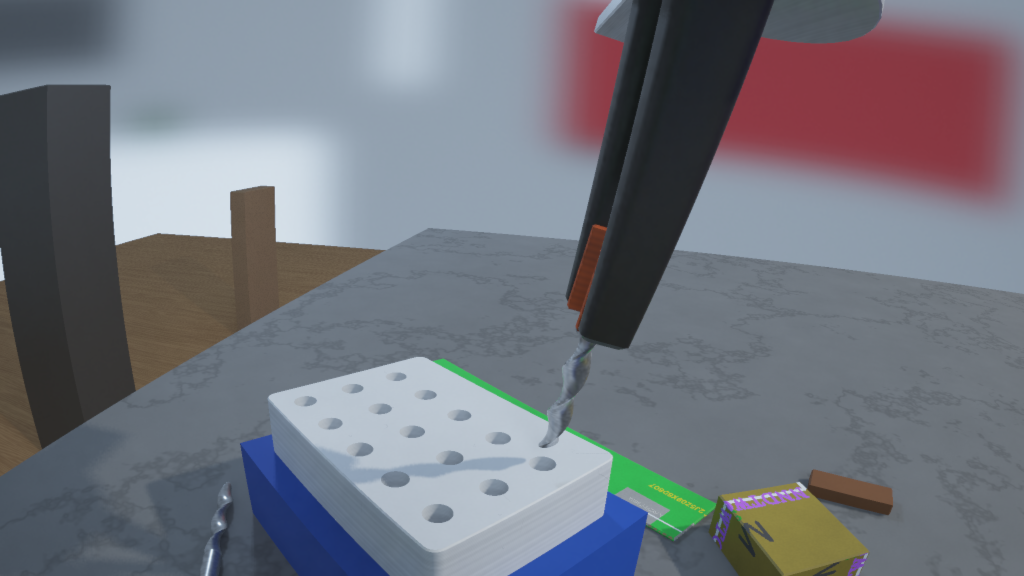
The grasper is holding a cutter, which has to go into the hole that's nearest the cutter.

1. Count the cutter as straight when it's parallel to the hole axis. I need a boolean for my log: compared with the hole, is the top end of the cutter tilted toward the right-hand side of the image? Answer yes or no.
yes

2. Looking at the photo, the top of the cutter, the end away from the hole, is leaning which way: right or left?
right

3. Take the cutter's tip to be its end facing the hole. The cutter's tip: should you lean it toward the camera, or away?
toward

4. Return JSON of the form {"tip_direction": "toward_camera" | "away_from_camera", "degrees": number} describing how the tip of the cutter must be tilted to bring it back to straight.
{"tip_direction": "toward_camera", "degrees": 22}

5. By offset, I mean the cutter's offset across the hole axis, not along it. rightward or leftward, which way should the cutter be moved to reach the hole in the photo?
leftward

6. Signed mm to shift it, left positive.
1.1 mm
